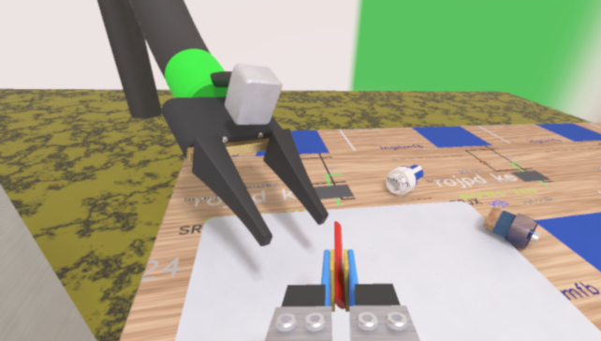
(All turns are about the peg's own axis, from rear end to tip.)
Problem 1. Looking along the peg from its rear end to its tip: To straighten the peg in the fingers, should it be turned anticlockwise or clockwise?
clockwise

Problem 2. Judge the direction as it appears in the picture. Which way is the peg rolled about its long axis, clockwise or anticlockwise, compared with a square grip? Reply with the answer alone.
anticlockwise
